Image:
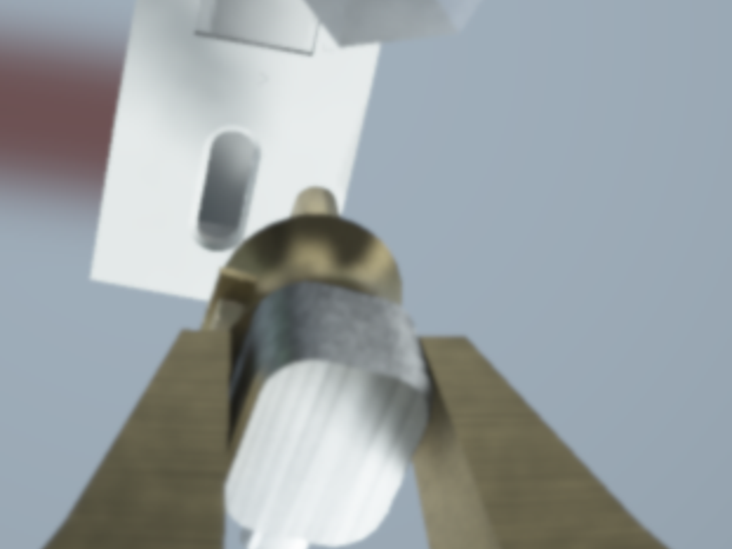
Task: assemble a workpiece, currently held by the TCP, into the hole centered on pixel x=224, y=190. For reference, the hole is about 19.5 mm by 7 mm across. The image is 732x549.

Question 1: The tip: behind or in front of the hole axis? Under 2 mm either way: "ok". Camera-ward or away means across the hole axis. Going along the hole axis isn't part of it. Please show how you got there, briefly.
Tip at (301, 235), hole at (224, 190)
Gap along the axis ≈ 11.9 mm
Pushed straight in, it lands at (297, 205)
Its miss has a component of 18.5 px away from the viewer
Scale that way ≈ 5.92 px/mm
Offset = 18.5 / 5.92 = 3.1 mm
Final answer: Behind

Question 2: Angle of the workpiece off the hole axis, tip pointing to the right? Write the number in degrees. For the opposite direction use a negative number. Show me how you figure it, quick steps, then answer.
Tip at (301, 235)
50 mm back along its center line: (322, 439)
If it were straight, that would be at (326, 428)
The difference has a component of 3.7 px to the left
At about 9.62 px/mm, that's 3.7 / 9.62 = 0.4 mm
Its rear end leans asin(0.4 / 50) = 0° that way
Final answer: 0

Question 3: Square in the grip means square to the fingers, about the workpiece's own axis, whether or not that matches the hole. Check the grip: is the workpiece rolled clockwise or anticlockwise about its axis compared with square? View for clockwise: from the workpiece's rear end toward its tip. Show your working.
Across its tip, its midline runs from (284, 231) to (319, 240)
Square in the fingers, that would run from (283, 235) to (320, 236)
So it's rolled about 14° clockwise
Final answer: Clockwise

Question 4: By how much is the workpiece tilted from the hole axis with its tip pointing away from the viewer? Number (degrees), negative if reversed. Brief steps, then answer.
Tip at (301, 235)
50 mm back along its center line: (322, 439)
If it were straight, that would be at (326, 428)
The difference has a component of 10.7 px away from the viewer
At about 7.75 px/mm, that's 10.7 / 7.75 = 1.4 mm
Its rear end leans asin(1.4 / 50) = 2° that way, so its tip points toward the viewer
Final answer: -2

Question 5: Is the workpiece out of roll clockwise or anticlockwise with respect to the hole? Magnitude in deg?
Clockwise, 5 degrees

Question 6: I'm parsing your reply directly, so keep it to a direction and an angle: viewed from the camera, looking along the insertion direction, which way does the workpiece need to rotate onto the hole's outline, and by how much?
counterclockwise 5°
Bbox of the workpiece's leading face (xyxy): [273, 186, 330, 283]
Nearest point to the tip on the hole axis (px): (223, 220)
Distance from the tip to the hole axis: 11.7 mm
